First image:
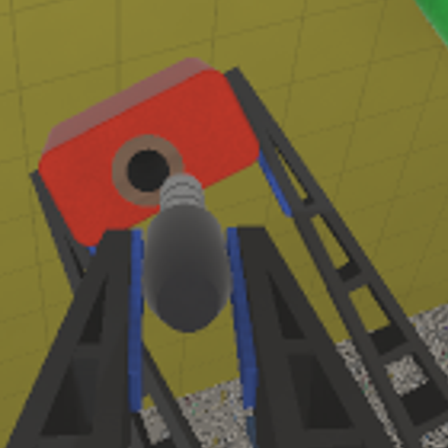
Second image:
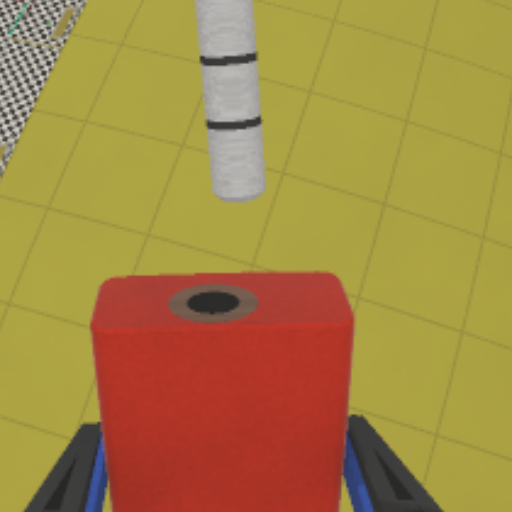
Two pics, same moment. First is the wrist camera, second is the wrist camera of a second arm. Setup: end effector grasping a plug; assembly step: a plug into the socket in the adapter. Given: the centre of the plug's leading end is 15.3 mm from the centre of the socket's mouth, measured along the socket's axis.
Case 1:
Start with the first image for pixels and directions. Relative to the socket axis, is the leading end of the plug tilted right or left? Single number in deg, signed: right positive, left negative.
+4
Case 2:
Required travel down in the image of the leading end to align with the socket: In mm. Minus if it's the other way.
-1.0
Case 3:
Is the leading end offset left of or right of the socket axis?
Right
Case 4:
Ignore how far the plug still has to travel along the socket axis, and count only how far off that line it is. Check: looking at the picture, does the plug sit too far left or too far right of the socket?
Too far right
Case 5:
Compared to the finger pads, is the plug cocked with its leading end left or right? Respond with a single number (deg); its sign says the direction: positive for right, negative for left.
0
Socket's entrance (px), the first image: (147, 170)
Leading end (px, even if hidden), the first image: (181, 193)
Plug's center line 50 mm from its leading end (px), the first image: (187, 289)
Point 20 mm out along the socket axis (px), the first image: (154, 193)
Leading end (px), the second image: (239, 197)
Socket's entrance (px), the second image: (213, 302)
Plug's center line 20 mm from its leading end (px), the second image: (226, 31)
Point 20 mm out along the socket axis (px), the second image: (209, 153)
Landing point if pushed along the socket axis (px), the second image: (240, 311)
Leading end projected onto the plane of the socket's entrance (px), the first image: (174, 176)
